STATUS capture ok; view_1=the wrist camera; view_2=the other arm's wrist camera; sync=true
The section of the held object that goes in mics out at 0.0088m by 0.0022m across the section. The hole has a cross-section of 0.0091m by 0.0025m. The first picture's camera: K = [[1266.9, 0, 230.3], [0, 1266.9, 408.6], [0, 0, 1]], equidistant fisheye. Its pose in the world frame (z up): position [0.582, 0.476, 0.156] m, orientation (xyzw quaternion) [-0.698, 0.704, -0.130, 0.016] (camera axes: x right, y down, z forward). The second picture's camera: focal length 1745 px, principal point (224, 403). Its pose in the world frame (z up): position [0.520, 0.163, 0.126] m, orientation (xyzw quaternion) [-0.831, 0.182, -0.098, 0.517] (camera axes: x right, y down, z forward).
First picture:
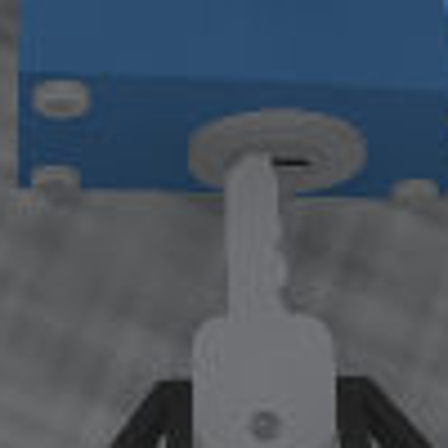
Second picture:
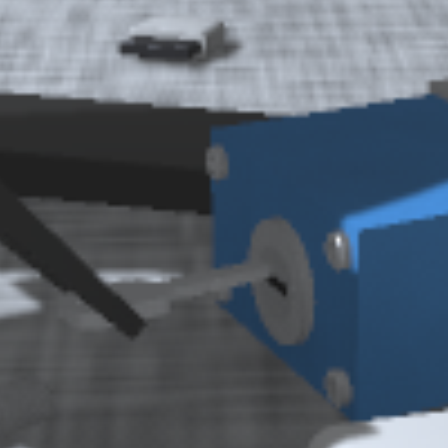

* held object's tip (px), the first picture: (257, 157)
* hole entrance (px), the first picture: (276, 162)
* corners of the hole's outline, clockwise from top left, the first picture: (245, 157), (310, 160), (306, 167), (242, 164)
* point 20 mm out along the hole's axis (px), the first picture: (281, 301)
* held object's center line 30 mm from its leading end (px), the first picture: (263, 373)
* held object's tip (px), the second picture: (268, 269)
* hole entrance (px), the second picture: (275, 282)
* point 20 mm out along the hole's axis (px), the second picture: (179, 301)
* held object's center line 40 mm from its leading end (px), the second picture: (71, 313)
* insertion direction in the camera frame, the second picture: [0.91, -0.20, 0.35]
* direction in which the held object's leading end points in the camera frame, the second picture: [0.91, -0.23, 0.34]
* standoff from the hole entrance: 0 mm
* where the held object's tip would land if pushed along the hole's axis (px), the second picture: (269, 269)
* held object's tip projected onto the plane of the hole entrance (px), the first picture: (257, 156)
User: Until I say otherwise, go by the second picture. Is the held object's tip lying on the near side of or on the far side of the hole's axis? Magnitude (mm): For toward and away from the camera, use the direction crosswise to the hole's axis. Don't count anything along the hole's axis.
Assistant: far side, 2 mm
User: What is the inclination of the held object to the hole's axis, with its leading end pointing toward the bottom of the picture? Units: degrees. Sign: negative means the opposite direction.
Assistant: -2
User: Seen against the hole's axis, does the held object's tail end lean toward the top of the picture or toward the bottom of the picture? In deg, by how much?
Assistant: down, 2 degrees
